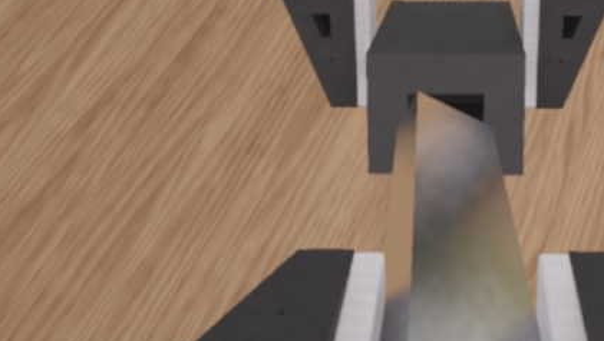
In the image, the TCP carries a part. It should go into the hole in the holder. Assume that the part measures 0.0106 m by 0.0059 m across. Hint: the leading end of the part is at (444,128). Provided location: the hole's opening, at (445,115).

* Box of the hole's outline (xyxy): [407, 93, 484, 137]
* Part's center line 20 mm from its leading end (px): (448,197)
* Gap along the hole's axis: 17 mm
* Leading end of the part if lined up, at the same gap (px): (442,159)
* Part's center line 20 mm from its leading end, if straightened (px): (439,198)
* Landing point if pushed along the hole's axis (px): (447,88)

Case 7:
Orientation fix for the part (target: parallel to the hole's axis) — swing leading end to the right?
Yes

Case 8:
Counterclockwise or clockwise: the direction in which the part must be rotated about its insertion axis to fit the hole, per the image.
counterclockwise

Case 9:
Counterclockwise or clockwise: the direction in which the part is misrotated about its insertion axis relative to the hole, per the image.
clockwise

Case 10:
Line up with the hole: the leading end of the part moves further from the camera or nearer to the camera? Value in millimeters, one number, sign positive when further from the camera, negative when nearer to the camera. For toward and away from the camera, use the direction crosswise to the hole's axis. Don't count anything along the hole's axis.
4
